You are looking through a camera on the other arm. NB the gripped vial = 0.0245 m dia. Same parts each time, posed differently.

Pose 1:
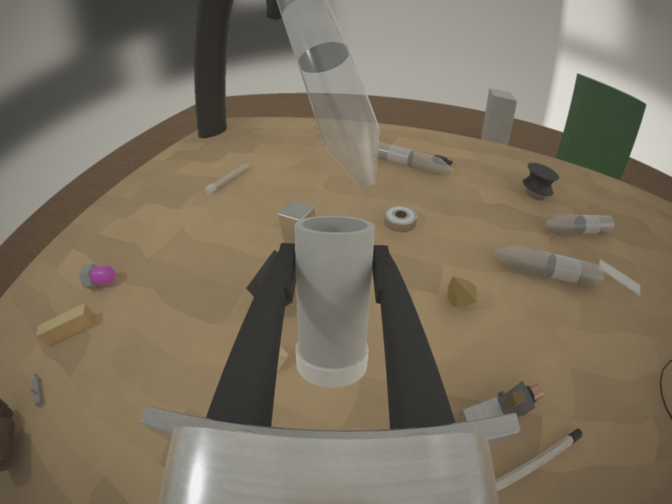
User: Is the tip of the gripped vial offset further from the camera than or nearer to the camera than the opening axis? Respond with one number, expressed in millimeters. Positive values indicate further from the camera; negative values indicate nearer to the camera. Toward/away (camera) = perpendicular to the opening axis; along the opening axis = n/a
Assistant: 8.0

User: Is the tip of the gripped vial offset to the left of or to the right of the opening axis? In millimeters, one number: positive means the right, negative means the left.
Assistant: 12.8
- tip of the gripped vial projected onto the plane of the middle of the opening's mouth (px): (366, 220)

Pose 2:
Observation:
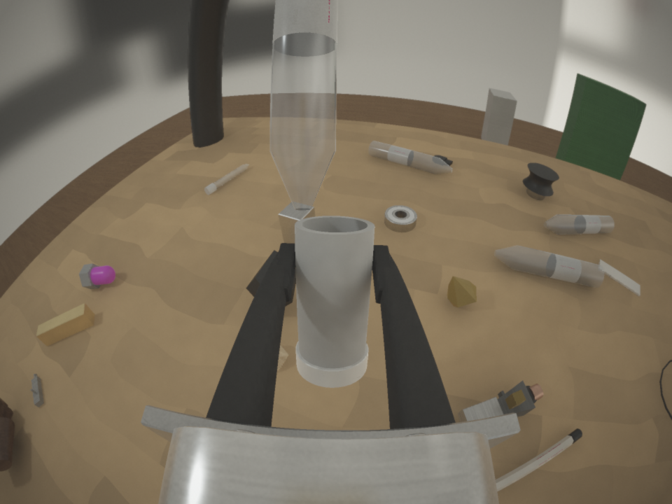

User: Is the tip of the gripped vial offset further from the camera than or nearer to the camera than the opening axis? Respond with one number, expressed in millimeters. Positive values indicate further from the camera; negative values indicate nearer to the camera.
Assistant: -3.1

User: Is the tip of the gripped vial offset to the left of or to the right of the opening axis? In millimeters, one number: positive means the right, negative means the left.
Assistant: -12.4
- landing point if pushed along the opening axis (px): (302, 225)

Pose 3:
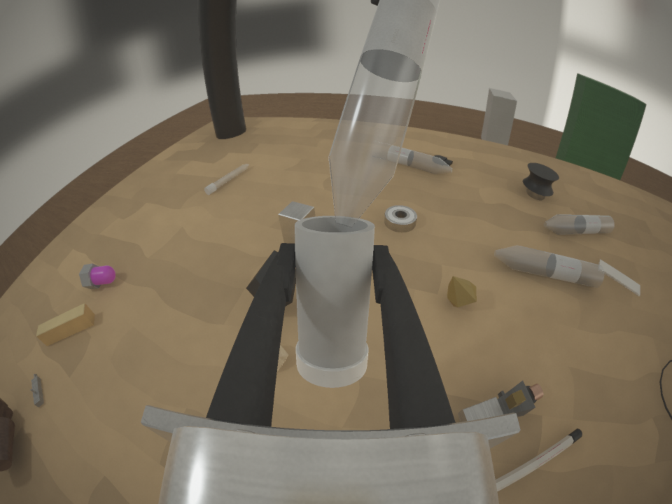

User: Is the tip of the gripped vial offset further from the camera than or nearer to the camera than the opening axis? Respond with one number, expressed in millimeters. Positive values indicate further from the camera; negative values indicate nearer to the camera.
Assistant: -9.7

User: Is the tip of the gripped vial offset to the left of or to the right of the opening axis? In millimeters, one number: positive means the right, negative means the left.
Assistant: 3.4
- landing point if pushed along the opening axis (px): (343, 230)

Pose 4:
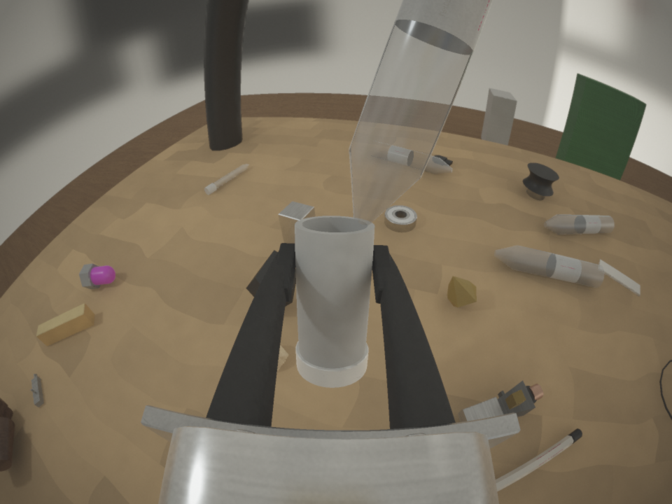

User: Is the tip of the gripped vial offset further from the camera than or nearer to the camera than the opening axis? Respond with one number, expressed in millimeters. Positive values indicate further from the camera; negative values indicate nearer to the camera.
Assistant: -14.7

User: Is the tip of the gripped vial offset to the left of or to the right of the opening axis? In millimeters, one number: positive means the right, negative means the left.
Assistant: 10.0
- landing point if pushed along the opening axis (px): (361, 234)

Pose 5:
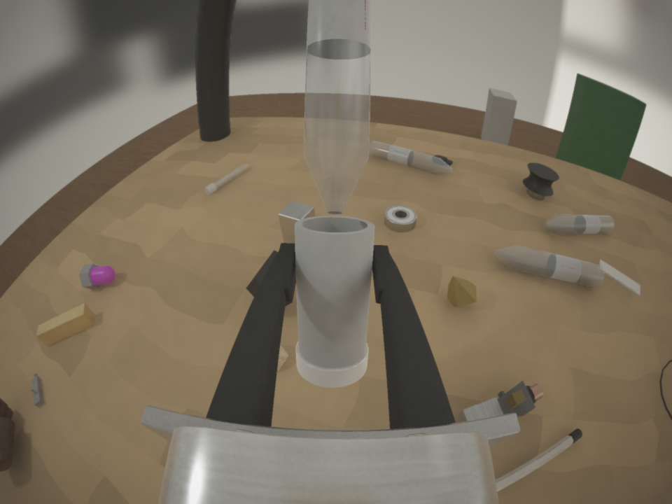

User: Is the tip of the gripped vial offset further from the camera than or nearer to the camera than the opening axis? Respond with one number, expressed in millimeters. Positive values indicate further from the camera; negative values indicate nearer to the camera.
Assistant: 0.0

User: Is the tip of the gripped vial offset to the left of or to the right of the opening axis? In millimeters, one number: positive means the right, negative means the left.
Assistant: 0.0
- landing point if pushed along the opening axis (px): (334, 224)
